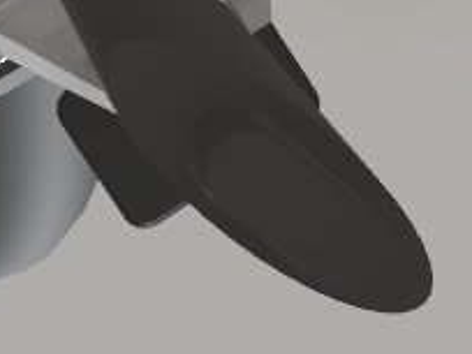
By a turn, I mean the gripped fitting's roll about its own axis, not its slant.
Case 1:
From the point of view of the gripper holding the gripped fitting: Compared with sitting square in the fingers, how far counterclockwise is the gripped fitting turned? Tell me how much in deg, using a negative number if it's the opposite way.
-19
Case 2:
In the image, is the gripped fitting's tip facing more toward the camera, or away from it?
Toward
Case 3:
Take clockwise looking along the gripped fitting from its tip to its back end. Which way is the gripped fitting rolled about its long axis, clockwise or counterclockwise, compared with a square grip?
Counterclockwise
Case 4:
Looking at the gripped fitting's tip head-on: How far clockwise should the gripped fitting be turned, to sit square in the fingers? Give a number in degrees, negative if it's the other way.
19
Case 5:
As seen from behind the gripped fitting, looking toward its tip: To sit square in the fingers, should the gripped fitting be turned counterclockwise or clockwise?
Counterclockwise
